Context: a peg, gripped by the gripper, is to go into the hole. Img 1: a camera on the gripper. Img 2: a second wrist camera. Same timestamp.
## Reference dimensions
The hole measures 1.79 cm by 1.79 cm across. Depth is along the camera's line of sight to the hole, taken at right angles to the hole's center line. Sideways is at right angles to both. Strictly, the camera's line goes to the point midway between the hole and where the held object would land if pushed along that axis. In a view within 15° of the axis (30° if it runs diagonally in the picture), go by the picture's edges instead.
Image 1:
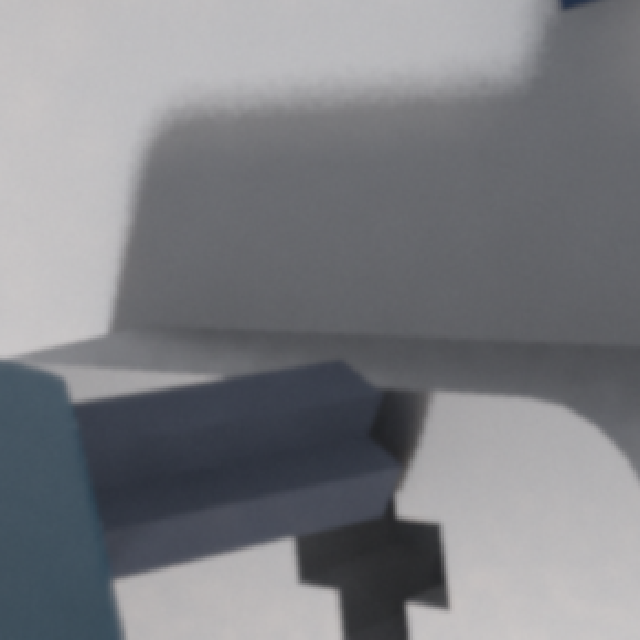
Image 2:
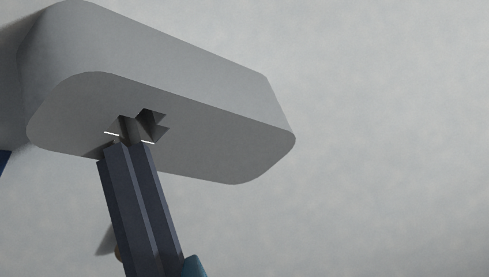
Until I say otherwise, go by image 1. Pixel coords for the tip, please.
(336, 442)

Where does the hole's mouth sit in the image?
(366, 554)

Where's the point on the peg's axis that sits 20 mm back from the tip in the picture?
(191, 471)

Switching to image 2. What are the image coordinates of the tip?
(122, 155)

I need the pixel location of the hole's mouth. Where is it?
(137, 130)

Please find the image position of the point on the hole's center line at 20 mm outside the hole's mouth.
(153, 185)

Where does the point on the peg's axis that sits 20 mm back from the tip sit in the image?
(139, 211)

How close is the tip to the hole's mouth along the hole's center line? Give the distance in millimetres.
1.0 mm

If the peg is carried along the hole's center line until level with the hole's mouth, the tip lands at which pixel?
(122, 152)

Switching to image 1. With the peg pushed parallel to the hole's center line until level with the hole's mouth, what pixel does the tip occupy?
(341, 440)

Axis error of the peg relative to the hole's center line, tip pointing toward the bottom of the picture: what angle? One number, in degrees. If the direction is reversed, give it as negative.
5

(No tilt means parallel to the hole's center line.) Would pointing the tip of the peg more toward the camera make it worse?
Yes

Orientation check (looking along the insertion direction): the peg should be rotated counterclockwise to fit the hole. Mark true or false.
True

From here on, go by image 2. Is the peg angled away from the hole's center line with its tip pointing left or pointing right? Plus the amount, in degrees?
Left, 1°

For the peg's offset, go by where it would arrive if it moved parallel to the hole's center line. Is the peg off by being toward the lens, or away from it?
Away from the lens, 9.3 mm.
